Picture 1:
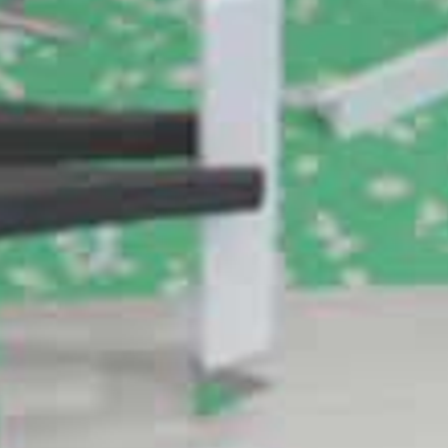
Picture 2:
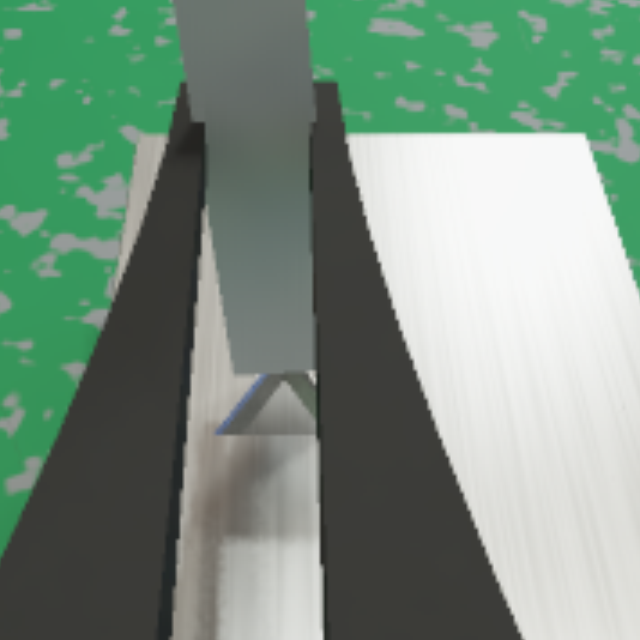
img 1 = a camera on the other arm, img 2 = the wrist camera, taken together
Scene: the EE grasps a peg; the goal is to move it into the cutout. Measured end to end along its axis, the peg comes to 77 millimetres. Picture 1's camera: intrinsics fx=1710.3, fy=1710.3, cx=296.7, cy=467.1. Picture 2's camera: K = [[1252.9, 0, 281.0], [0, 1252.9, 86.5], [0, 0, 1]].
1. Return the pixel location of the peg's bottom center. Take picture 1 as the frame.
[225, 349]

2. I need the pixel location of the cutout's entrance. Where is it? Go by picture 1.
[220, 385]

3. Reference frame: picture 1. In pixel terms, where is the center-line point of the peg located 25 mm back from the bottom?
[226, 242]

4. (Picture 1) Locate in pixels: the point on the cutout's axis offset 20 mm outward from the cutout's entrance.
[222, 308]

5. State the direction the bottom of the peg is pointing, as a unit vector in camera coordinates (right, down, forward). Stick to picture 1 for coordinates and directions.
[-0.03, 0.77, 0.64]

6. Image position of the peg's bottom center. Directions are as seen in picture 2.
[287, 355]

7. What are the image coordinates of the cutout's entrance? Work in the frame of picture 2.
[284, 403]

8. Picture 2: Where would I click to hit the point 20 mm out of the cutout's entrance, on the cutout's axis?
[284, 307]

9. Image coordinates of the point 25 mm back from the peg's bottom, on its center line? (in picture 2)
[271, 227]

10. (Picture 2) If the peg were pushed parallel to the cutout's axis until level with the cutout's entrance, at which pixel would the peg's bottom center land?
[286, 400]

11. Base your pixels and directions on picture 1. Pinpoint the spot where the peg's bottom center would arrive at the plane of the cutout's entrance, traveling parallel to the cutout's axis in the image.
[224, 386]

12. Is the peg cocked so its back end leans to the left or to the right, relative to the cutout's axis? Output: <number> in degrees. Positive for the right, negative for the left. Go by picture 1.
-1

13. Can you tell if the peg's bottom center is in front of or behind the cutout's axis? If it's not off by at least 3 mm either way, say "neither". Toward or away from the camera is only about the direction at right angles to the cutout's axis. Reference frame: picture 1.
neither

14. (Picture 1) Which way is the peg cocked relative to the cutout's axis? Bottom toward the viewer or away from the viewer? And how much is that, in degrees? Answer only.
5° toward

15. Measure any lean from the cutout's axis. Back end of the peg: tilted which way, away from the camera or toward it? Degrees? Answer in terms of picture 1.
Away from the camera, 5°
